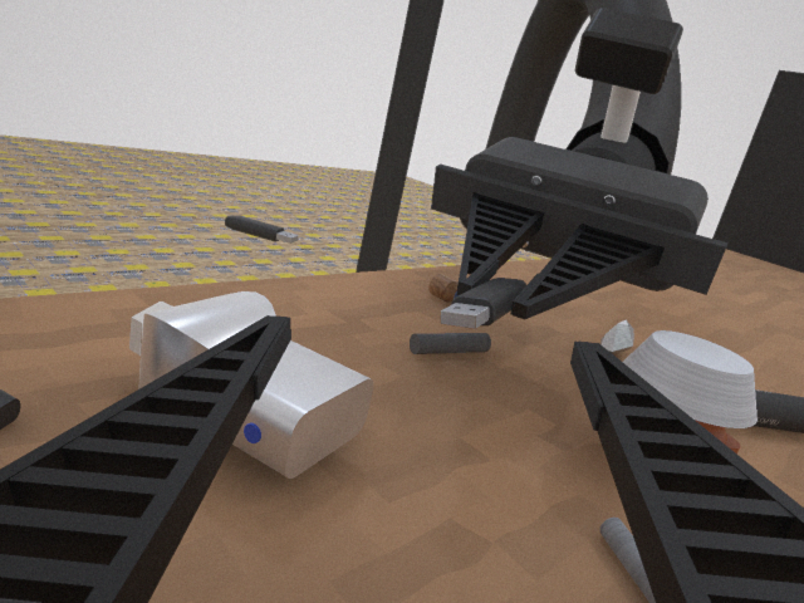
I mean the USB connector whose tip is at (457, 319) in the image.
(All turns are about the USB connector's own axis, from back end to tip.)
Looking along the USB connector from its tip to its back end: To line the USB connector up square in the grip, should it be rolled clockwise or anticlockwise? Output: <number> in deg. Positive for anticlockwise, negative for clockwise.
-13
